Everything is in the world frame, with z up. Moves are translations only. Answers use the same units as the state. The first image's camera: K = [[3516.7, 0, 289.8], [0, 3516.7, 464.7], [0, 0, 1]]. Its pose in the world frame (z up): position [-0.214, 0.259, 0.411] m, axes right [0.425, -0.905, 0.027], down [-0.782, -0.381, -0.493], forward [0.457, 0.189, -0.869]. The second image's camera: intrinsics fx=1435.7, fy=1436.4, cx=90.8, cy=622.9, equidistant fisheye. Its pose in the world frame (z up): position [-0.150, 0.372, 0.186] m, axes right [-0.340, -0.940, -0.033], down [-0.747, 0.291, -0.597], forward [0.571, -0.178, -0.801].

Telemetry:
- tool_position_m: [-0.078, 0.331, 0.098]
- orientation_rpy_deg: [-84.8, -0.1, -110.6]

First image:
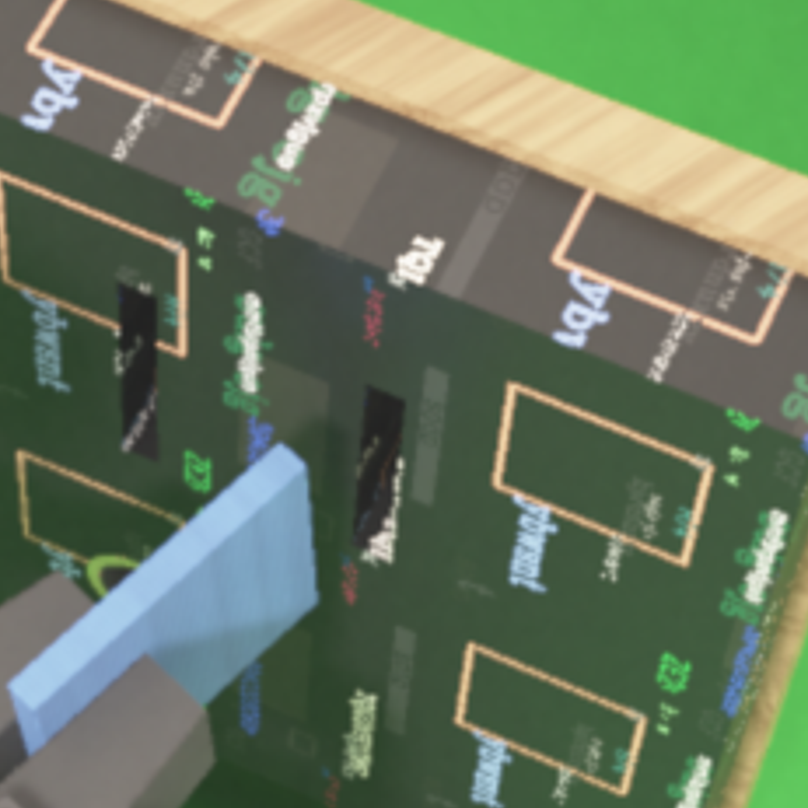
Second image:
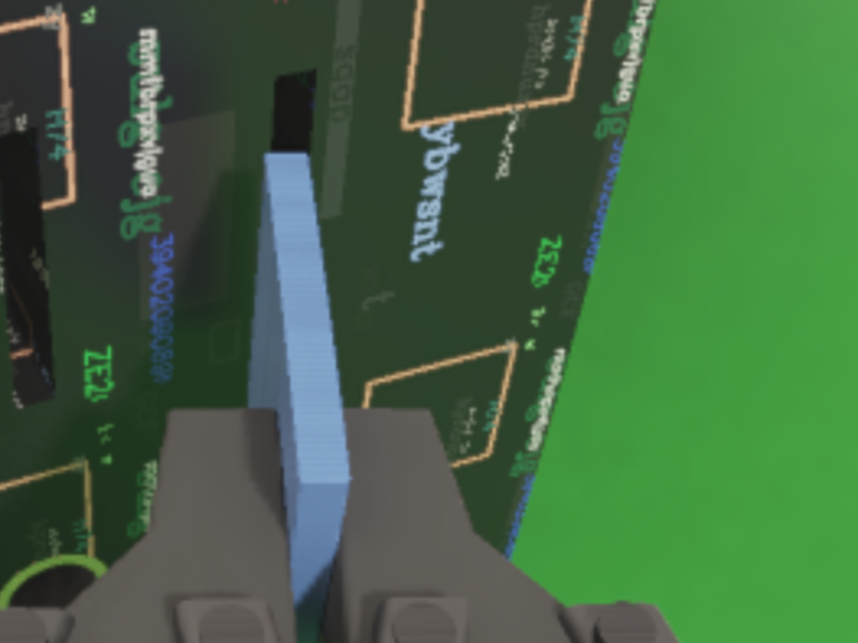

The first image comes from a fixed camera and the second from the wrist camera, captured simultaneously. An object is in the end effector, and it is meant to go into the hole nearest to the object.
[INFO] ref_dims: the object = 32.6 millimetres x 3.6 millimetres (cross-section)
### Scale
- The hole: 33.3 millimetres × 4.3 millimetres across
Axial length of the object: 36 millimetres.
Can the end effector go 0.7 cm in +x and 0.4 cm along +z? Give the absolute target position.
[-0.071, 0.331, 0.102]
